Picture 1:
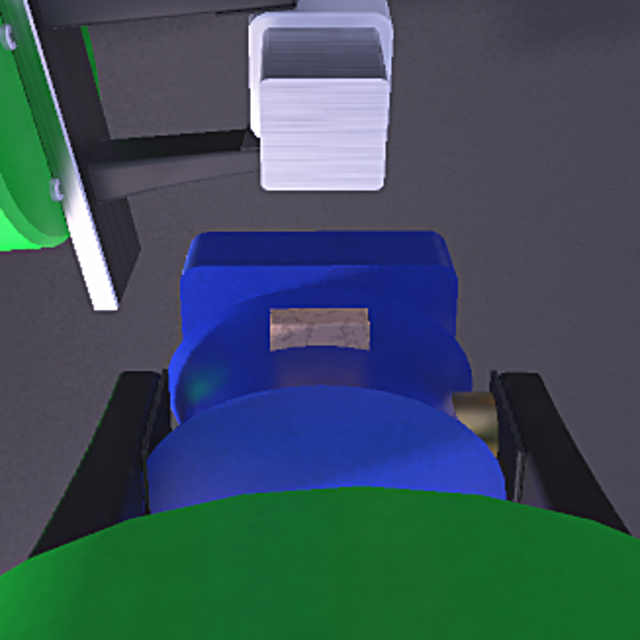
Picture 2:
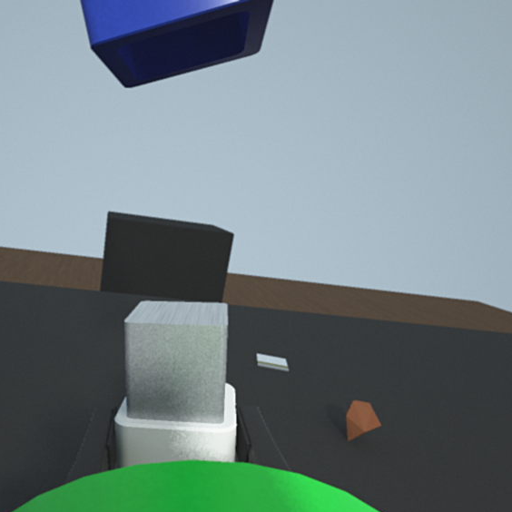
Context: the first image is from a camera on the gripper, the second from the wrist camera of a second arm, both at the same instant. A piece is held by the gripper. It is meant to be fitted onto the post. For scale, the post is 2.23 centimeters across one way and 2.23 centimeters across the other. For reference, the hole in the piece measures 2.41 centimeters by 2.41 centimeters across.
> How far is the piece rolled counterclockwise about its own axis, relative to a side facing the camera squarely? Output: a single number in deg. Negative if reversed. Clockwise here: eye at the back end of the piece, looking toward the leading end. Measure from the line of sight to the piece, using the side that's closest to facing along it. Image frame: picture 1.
-1
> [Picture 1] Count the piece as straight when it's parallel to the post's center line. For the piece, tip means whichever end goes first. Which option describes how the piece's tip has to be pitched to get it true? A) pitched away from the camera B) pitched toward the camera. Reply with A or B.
B
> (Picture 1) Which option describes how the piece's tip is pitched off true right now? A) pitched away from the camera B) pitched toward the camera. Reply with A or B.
A
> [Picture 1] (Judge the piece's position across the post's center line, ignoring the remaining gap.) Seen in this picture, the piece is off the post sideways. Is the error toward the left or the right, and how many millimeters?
Toward the left, 2.0 mm
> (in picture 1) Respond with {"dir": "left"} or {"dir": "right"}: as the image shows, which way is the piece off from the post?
{"dir": "left"}
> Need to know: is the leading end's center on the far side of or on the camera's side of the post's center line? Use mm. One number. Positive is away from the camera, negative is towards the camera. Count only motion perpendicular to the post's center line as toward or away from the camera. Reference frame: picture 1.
0.9
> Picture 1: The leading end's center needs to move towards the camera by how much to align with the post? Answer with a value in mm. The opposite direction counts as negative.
0.9
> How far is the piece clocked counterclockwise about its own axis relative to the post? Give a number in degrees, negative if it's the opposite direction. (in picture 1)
1
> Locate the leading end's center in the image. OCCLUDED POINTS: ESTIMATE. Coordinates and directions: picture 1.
(318, 344)
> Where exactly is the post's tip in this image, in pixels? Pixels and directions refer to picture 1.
(323, 136)
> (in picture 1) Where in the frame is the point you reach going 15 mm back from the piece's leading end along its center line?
(319, 408)
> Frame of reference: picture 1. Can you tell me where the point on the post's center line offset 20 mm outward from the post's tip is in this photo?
(326, 197)
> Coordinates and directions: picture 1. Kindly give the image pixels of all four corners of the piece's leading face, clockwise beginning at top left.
(189, 231), (447, 229), (436, 447), (201, 448)
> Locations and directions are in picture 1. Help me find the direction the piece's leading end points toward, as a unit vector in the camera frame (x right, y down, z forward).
[0.00, -0.35, 0.93]
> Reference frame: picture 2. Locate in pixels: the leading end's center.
(185, 50)
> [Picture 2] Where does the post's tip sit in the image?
(179, 311)
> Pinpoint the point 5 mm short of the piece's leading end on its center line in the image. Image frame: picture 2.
(181, 22)
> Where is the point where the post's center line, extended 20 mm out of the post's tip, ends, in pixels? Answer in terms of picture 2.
(180, 225)
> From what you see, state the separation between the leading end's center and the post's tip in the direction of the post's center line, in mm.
54.0
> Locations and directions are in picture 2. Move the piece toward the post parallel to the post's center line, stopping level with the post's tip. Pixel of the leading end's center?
(183, 314)
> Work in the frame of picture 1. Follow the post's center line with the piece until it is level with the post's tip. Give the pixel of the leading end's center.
(311, 141)
